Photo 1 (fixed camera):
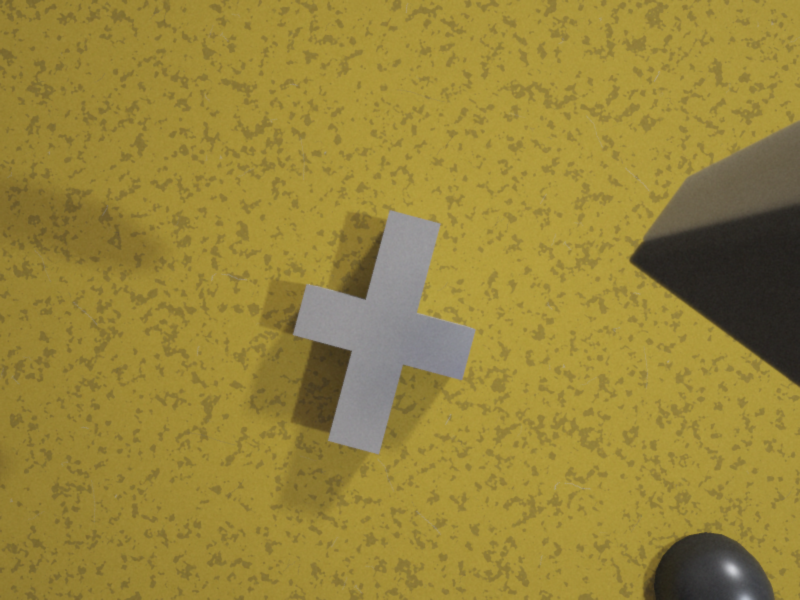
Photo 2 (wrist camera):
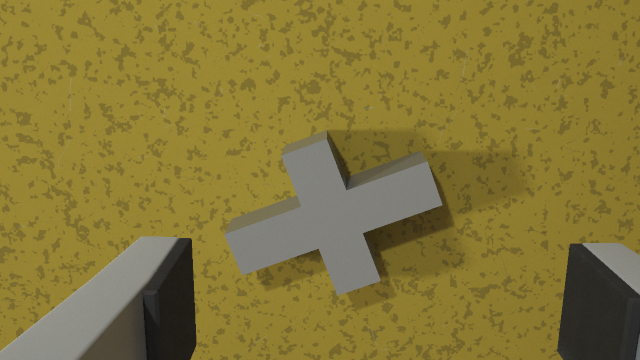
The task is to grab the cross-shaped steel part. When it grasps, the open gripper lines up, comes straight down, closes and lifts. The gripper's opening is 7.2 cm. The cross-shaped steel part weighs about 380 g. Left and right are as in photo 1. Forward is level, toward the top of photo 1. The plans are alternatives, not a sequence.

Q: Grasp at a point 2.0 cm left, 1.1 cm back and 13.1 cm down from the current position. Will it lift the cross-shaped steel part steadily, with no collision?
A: No

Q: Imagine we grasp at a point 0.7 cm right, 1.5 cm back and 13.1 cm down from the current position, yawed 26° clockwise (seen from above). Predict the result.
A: A finger catches its edge, and pushes it aside.

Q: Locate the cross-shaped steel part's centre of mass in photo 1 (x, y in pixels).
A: (385, 330)

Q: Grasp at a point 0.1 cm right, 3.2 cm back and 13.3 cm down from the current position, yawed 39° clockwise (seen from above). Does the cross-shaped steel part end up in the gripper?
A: No

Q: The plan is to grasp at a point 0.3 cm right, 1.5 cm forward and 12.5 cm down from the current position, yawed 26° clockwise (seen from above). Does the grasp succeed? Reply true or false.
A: false

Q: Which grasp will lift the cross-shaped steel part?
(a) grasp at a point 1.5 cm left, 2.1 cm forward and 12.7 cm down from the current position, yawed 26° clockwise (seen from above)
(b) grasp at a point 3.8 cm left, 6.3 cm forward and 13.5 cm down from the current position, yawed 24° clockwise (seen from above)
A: (a)

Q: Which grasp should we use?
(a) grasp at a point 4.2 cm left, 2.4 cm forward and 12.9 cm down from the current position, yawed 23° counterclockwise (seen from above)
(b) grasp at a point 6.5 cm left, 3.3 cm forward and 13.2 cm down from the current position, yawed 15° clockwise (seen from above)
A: (a)

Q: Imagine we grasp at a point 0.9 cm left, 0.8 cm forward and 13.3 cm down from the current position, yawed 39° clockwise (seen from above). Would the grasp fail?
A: No.

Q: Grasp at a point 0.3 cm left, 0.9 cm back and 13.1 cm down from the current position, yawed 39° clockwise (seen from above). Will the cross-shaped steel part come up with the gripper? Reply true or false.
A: true

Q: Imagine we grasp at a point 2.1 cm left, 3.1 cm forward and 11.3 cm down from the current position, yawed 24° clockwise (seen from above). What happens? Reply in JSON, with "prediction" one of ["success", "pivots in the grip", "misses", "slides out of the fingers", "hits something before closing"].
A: {"prediction": "misses"}
